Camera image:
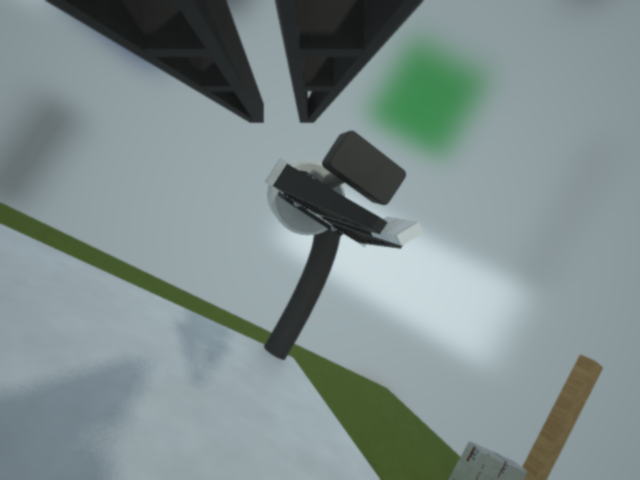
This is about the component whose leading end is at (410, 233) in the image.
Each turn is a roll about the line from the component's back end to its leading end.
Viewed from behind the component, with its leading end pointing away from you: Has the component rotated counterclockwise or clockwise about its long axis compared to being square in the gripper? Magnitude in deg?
Counterclockwise, 28 degrees

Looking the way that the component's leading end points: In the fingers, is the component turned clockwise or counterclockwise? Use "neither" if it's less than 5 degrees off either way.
Counterclockwise
